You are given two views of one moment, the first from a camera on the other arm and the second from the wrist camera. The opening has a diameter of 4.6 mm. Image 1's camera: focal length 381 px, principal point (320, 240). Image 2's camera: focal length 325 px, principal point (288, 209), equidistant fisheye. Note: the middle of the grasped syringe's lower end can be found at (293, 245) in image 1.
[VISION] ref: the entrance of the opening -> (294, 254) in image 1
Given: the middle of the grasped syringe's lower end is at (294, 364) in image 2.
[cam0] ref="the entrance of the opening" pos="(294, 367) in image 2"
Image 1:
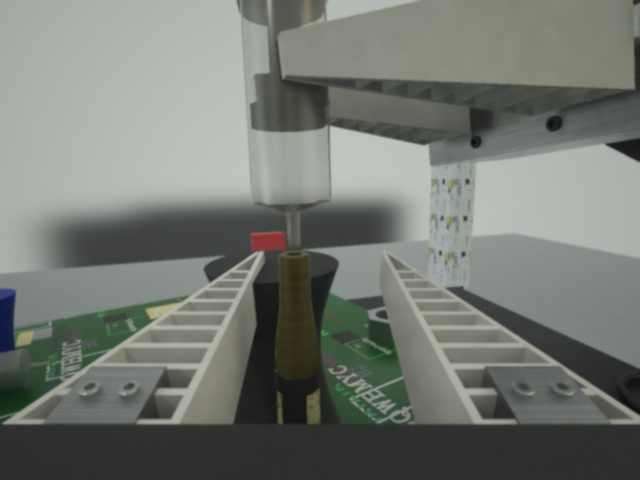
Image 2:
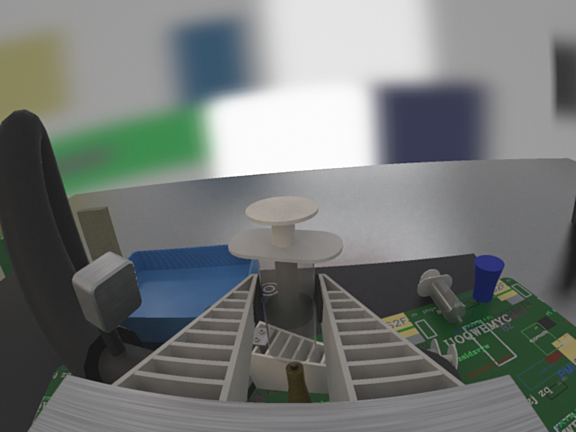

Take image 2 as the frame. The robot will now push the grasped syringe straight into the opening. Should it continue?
No. Tilt the grasped syringe's back end 2° left, pivoting on its tip. Then guide it straight in.
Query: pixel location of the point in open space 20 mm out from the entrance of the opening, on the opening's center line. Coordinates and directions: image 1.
(292, 187)
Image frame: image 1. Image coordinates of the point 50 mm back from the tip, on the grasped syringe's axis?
(286, 70)
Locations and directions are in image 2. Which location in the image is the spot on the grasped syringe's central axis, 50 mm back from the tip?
(287, 286)
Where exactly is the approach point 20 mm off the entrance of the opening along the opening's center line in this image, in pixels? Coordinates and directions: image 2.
(290, 341)
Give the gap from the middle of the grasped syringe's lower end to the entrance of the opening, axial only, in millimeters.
2.6 mm
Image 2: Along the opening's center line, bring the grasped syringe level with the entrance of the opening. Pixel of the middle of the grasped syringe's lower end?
(294, 367)
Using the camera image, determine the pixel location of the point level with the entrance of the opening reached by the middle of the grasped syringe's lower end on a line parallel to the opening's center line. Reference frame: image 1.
(294, 254)
